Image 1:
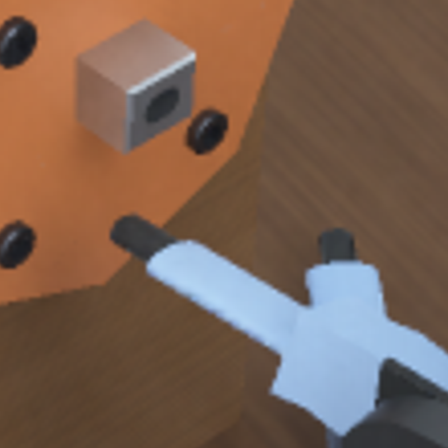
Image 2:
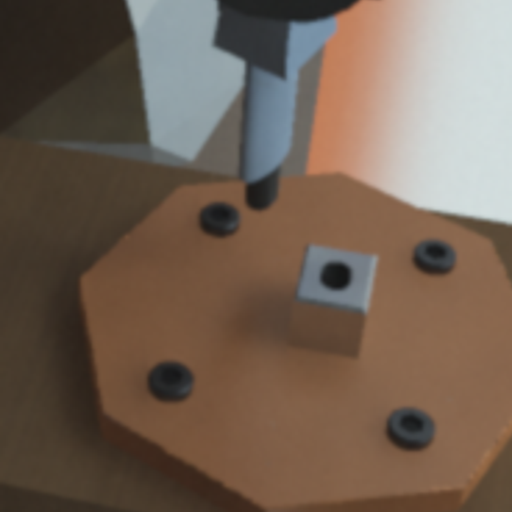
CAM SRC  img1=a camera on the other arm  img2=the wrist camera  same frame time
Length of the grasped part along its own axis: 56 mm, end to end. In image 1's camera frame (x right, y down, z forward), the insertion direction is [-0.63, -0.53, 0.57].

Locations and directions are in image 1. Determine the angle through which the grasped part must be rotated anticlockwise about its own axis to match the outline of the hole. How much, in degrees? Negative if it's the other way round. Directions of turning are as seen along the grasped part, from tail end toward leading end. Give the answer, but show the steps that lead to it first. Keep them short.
Across its leading end, its midline runs from (118, 241) to (128, 214)
Matched to the hole, that would run from (122, 239) to (123, 216)
So it's rolled about 24° clockwise
So: 24

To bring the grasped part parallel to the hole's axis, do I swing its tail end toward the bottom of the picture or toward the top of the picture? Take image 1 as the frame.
down

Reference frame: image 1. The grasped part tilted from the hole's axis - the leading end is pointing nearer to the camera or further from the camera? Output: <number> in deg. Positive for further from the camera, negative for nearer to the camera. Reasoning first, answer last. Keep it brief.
If it were straight, the grasped part would be seen about 58° from end-on
It's seen about 61° from end-on
Its tail end leans 61 - 58 = 3° further from the camera, so its leading end points nearer to the camera
So: -3
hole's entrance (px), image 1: (162, 105)
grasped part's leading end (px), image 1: (123, 227)
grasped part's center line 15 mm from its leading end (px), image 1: (249, 304)
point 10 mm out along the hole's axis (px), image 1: (239, 158)
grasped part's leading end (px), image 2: (261, 198)
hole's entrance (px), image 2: (336, 275)
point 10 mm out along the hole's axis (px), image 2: (347, 203)
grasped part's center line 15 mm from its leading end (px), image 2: (269, 94)
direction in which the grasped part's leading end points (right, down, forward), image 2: [0.03, 0.65, 0.76]
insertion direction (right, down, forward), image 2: [0.00, 0.72, 0.70]
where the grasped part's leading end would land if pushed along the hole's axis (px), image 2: (259, 216)
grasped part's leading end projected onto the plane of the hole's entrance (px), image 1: (104, 213)

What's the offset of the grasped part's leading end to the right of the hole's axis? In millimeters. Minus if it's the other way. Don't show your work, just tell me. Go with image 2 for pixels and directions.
-8.6
